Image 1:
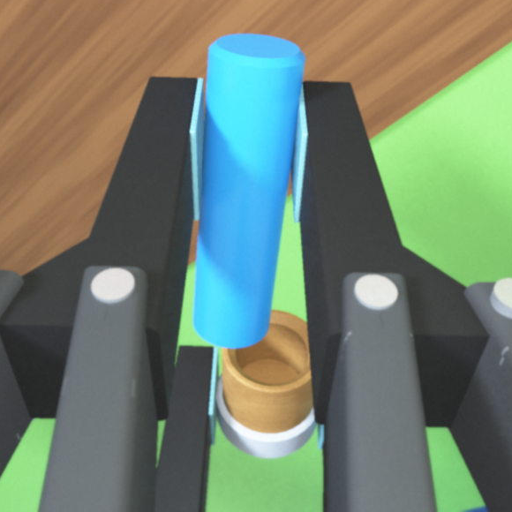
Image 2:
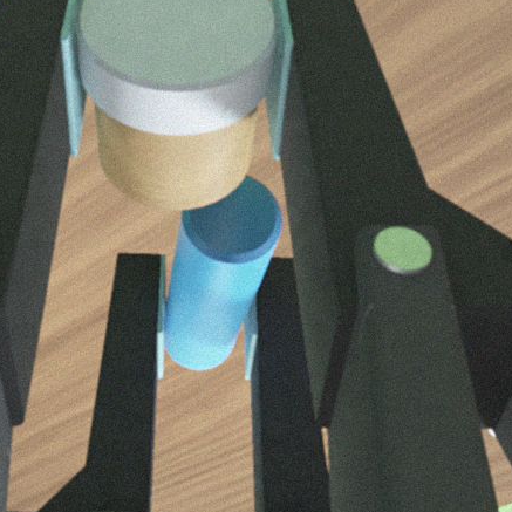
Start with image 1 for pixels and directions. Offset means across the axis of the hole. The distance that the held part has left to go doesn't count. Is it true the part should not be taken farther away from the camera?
No
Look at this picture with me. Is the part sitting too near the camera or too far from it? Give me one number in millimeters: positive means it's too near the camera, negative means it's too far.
+3.2 mm
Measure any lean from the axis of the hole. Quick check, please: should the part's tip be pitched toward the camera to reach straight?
No
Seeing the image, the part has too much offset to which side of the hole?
The left
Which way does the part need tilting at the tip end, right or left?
Right
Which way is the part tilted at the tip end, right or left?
Left
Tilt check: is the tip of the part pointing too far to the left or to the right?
left
